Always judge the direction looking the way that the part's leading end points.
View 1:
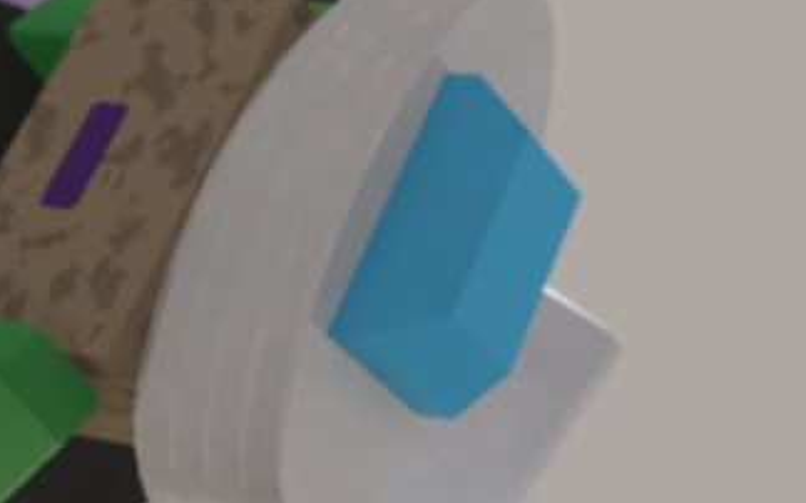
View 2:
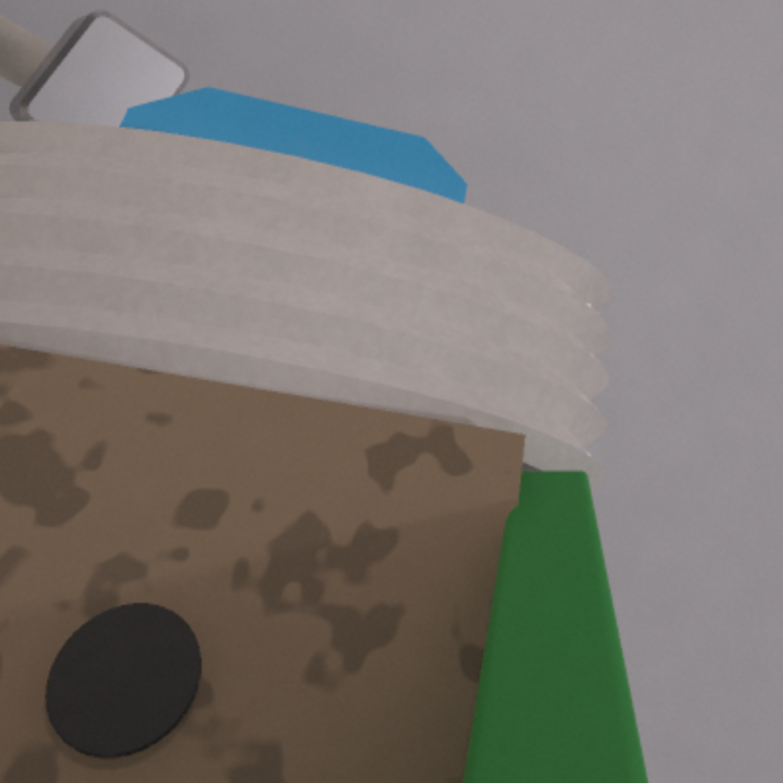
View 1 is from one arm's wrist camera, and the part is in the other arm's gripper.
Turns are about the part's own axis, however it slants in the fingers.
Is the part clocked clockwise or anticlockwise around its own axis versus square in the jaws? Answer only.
Clockwise
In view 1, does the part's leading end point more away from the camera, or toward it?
Toward
